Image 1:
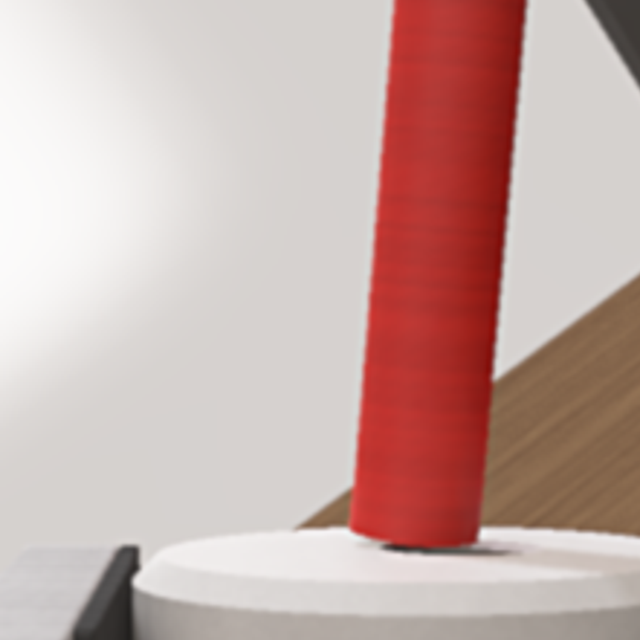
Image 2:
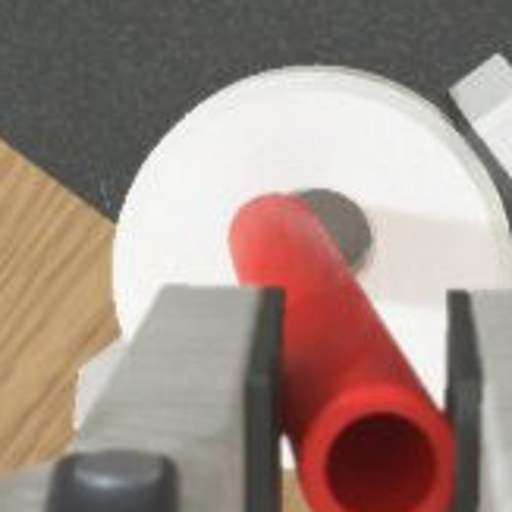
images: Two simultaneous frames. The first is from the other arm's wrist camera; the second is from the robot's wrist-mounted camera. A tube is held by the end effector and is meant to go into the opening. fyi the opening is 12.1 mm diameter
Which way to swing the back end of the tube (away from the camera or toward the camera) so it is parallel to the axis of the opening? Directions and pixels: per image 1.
Away
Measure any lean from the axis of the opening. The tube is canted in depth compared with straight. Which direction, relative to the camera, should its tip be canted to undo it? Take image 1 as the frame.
Toward the camera
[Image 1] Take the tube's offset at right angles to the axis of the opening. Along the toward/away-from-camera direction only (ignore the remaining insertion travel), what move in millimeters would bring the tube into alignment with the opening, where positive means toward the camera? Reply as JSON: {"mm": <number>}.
{"mm": 3.3}
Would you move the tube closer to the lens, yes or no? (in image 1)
Yes
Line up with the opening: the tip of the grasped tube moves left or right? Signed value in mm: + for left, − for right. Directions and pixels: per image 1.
-3.9
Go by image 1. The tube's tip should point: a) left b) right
b
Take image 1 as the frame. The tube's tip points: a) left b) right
a
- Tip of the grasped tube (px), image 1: (414, 534)
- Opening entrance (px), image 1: (461, 547)
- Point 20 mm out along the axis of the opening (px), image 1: (461, 302)
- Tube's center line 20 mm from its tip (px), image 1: (434, 295)
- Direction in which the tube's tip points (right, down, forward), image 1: [-0.09, 0.99, 0.12]
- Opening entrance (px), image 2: (319, 240)
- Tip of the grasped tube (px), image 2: (274, 239)
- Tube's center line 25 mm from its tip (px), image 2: (290, 273)
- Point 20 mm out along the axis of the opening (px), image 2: (314, 267)
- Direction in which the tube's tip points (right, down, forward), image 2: [-0.14, -0.09, 0.99]
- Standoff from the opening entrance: 0.8 mm
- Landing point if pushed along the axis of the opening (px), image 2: (274, 238)
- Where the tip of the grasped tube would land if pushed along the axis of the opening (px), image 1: (414, 543)
